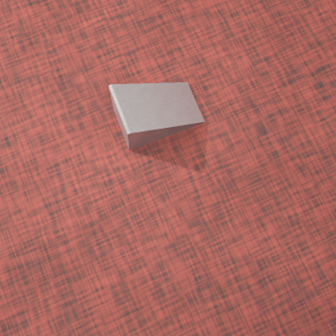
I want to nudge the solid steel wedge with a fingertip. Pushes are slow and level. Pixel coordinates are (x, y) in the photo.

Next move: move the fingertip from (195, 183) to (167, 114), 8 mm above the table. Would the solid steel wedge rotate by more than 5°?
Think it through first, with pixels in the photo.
In the photo, it goes mostly up.
The center of mass is at (148, 113).
The push's line passes right of the center of mass.
Pushing up, right of the center of mass, turns it counterclockwise.
Answer: Yes.
